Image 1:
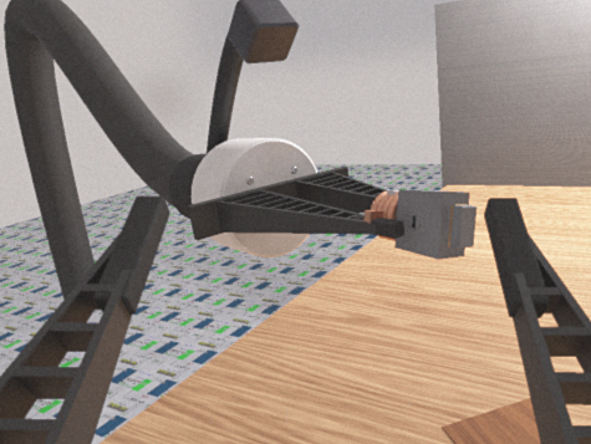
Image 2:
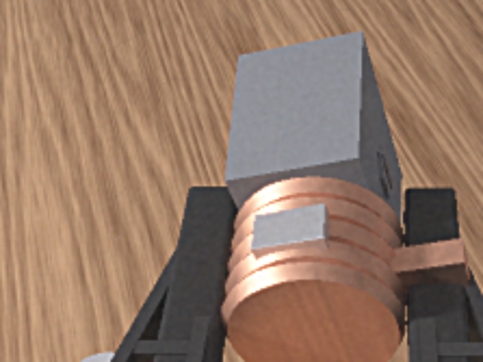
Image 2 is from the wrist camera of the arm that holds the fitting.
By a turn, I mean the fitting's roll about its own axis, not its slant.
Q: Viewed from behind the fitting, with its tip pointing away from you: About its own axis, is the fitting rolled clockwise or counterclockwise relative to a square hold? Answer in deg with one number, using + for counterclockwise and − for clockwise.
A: 13
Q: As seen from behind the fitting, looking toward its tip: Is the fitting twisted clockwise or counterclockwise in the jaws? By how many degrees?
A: 13° counterclockwise
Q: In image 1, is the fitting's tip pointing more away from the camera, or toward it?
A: toward
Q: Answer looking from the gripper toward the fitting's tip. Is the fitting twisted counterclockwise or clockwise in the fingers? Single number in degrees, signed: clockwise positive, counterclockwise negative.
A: -13
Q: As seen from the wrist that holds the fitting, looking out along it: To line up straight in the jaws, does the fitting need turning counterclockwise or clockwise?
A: clockwise
